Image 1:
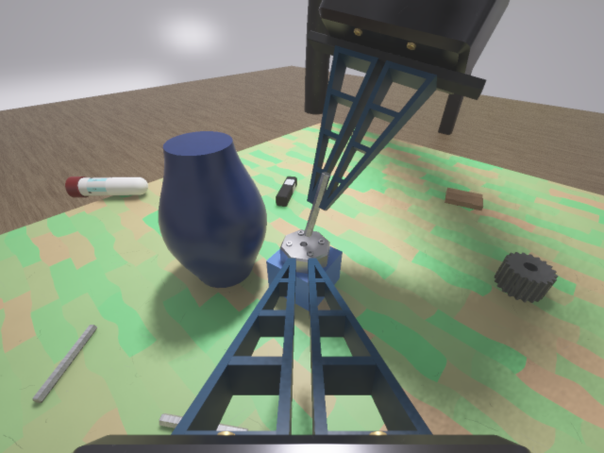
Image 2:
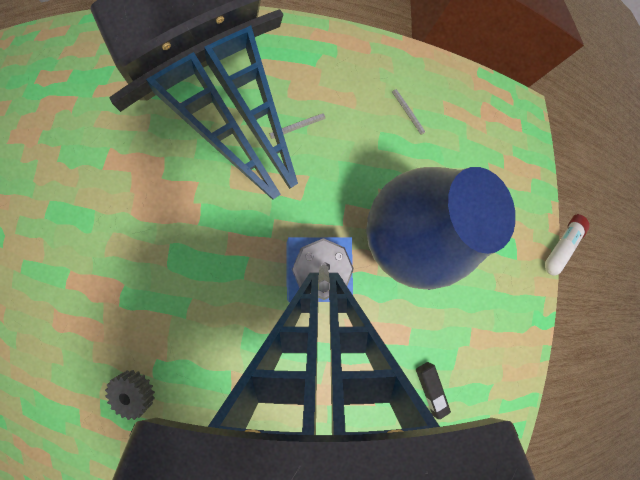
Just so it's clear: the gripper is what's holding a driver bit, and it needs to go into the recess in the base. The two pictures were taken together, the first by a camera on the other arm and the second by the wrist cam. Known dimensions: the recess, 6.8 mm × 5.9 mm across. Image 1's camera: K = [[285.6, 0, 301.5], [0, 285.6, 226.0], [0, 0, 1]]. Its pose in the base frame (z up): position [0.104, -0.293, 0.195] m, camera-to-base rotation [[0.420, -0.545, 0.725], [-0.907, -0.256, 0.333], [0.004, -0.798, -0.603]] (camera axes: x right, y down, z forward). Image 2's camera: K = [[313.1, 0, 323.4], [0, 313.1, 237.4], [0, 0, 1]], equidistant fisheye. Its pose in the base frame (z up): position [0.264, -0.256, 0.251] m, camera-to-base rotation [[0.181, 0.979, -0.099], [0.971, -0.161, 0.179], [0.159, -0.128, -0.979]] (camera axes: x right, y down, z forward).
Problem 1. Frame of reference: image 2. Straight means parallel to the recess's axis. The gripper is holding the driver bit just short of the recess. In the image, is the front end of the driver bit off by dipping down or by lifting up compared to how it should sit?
up
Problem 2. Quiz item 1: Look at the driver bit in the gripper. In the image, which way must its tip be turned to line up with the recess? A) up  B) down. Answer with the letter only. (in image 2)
B
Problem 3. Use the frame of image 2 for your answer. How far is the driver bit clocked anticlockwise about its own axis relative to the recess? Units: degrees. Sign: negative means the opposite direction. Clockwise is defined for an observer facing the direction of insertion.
0
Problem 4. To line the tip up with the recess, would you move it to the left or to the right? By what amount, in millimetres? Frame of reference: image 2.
2.5 mm right
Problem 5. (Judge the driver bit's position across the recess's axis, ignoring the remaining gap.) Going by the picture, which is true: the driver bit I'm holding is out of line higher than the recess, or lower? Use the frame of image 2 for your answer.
lower
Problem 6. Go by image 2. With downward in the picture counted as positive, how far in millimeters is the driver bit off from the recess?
+1.6 mm
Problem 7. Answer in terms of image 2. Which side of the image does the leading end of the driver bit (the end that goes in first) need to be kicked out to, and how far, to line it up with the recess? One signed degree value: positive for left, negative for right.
9°
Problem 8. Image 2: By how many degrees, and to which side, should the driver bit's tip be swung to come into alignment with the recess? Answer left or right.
9 degrees, left
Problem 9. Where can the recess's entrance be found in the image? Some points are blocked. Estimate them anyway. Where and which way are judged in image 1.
x=303, y=244
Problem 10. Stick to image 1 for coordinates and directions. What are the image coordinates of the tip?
x=307, y=235
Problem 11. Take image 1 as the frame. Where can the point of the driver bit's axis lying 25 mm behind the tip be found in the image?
x=316, y=207
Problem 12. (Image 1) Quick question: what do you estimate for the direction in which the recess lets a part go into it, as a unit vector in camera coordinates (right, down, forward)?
[0.00, 0.80, 0.60]
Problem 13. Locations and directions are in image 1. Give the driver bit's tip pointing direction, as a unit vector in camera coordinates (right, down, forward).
[-0.24, 0.81, 0.53]
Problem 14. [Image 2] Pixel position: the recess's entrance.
x=325, y=267
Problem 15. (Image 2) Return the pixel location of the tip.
x=323, y=269
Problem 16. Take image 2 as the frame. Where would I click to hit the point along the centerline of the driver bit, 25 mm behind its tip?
x=323, y=276
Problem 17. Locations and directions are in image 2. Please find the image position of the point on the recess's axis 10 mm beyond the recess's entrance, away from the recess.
x=327, y=266
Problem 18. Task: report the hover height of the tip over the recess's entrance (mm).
9.4
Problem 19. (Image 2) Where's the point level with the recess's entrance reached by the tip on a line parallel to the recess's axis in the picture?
x=321, y=269
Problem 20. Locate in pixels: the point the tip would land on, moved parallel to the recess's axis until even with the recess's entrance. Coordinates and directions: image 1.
x=307, y=244
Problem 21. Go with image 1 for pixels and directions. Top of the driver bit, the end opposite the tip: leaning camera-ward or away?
Away
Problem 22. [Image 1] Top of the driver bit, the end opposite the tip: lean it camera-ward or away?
Camera-ward
